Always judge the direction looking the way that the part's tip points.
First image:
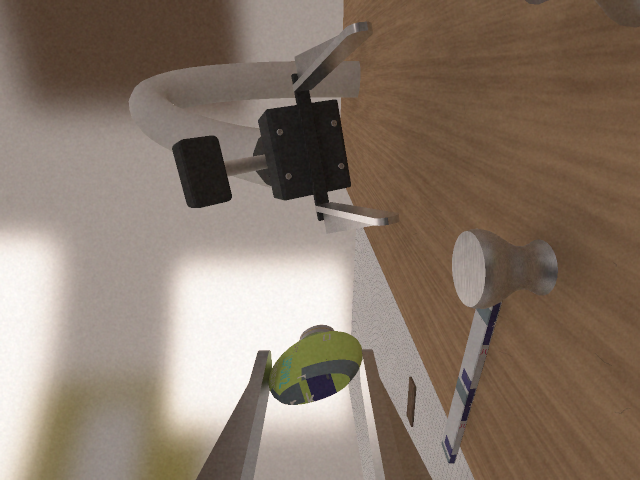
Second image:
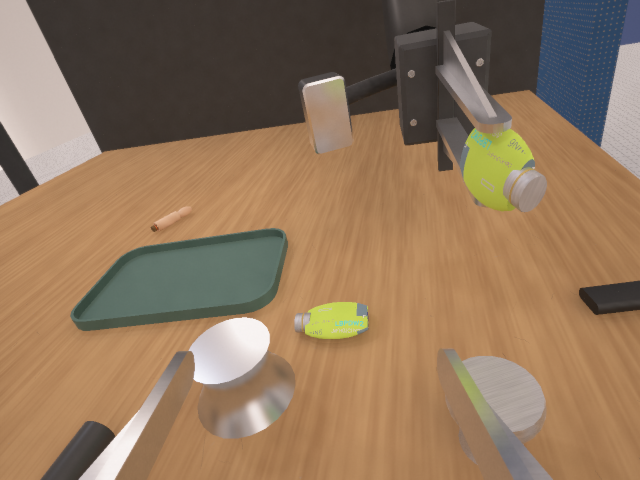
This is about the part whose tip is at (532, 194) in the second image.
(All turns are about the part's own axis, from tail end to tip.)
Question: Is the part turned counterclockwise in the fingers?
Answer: yes
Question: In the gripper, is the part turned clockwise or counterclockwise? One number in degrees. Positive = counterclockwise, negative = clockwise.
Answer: 17
